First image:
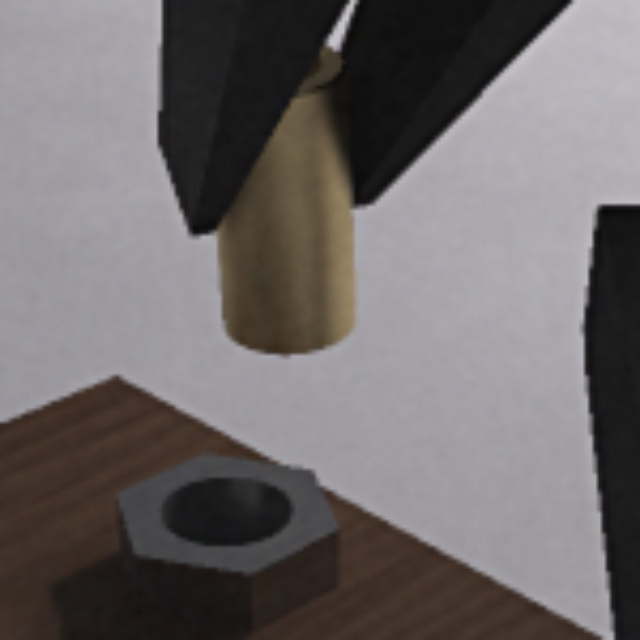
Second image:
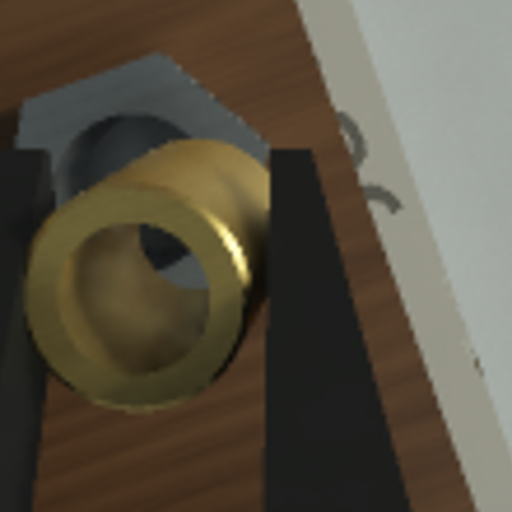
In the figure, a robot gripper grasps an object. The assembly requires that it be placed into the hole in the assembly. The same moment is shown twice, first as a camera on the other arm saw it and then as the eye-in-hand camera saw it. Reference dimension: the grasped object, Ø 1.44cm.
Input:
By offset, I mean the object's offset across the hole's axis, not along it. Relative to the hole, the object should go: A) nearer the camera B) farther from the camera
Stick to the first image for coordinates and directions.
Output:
A

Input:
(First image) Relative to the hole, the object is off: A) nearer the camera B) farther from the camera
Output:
B

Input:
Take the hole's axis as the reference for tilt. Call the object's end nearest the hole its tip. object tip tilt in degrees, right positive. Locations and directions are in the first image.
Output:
3

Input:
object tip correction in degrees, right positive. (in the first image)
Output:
-3

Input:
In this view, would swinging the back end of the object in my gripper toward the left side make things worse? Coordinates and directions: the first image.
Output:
Yes

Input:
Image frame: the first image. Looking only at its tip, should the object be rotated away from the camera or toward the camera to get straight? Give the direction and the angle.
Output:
Toward the camera, 5°

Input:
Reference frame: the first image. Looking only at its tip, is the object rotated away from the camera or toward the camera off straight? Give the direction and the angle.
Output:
Away from the camera, 5°

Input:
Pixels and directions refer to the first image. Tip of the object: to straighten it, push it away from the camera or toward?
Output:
Toward

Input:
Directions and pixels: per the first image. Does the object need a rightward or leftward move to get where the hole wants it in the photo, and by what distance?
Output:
Leftward, 7 mm
